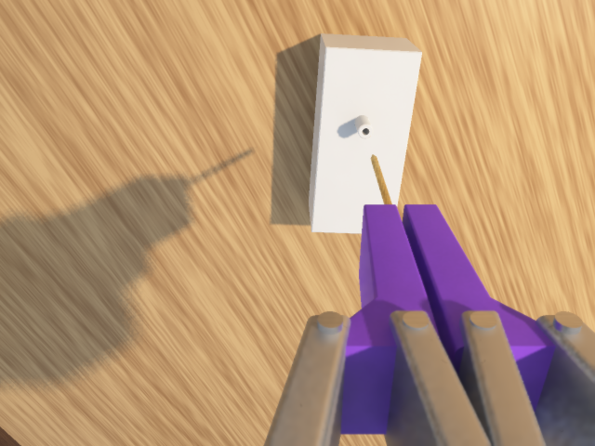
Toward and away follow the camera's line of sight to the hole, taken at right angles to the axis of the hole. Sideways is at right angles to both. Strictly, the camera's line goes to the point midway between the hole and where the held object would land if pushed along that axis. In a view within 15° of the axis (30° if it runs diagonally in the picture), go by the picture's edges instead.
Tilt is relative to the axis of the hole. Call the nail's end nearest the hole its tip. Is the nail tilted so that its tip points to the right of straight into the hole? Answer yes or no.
yes
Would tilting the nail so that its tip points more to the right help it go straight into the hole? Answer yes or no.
no
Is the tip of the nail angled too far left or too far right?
Too far right
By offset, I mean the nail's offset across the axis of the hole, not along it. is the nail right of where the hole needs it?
no
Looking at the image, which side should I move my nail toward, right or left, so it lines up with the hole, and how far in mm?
Right, 0.8 mm
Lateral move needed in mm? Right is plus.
0.8 mm
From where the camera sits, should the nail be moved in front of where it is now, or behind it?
behind
